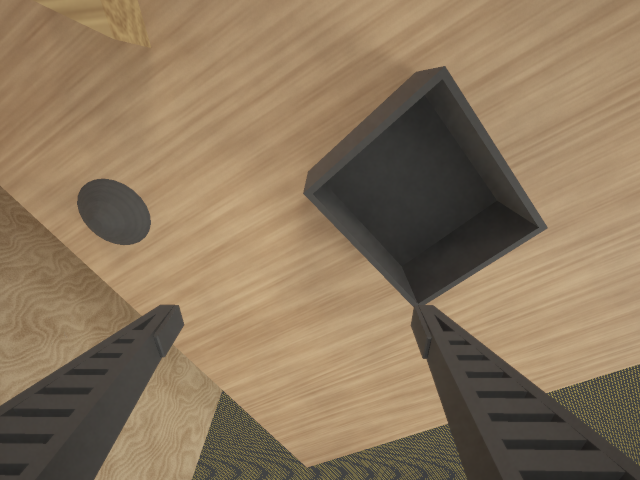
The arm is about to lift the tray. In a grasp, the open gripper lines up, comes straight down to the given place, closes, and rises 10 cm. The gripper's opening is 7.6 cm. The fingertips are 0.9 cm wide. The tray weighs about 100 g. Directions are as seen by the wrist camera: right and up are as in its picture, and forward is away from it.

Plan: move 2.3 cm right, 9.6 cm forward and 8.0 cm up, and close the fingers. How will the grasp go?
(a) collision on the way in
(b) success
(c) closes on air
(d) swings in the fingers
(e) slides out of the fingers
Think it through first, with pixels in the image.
Open fingertips: [284, 155] and [401, 154]
Their height above the table: 2.2 cm
Way in: clear.
The fingers overlap it by 3.1 cm from their tips.
Width at the pads: 1.6 cm
Once gripped, the pads press on it head-on.
Weight: about 100 g
Center of mass: [413, 194], 6.0 cm horizontally from the middle of where it's gripped
The pads can hold that.
Answer: b

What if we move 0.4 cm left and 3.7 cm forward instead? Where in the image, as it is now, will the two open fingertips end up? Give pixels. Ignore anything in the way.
[211, 294] and [377, 294]

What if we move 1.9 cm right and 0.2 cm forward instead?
[240, 312] and [466, 313]

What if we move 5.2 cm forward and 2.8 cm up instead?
[229, 232] and [379, 232]

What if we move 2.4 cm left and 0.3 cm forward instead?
[116, 312] and [338, 313]

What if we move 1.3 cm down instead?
[182, 354] and [411, 355]

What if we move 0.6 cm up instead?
[182, 297] and [411, 298]

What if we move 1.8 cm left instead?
[129, 314] and [358, 315]

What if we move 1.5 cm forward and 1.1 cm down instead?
[200, 334] and [399, 335]
